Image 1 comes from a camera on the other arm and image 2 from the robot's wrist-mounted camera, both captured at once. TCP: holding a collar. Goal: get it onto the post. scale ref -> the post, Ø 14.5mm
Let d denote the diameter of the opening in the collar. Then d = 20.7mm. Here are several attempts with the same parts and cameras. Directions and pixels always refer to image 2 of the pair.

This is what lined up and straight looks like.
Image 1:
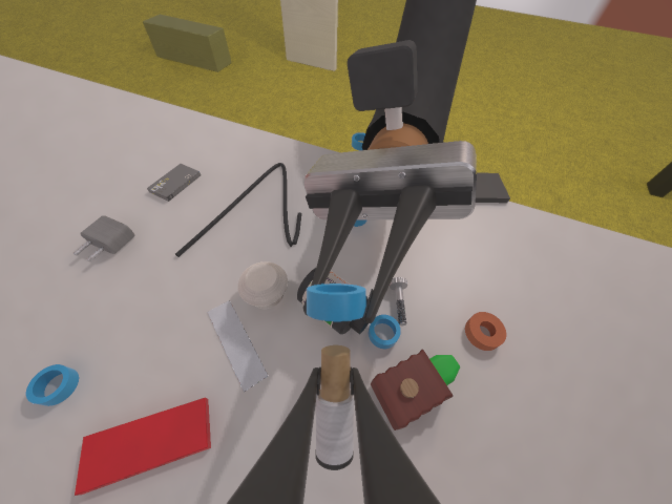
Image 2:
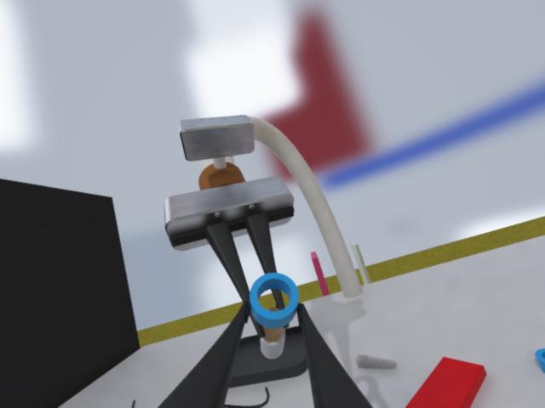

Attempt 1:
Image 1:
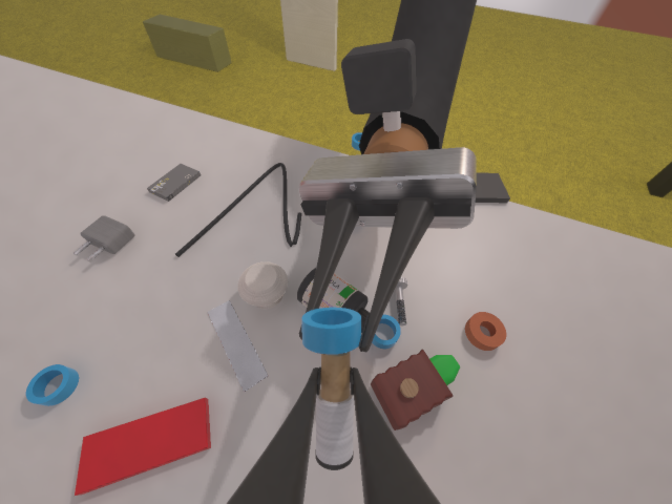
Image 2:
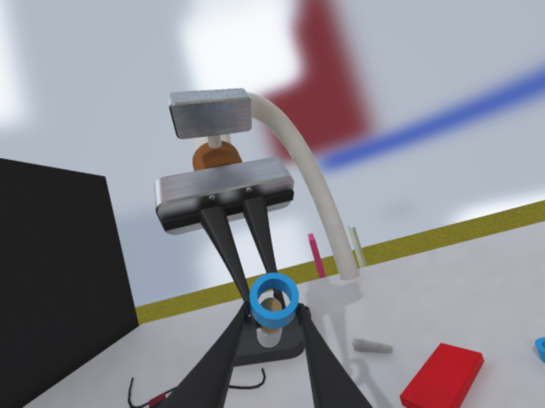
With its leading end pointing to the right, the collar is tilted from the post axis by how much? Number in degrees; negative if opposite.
1
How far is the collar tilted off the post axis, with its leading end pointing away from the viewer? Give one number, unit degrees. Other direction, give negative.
-4
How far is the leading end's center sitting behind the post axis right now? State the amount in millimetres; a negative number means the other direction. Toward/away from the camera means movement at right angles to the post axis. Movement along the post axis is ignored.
0.9
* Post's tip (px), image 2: (270, 308)
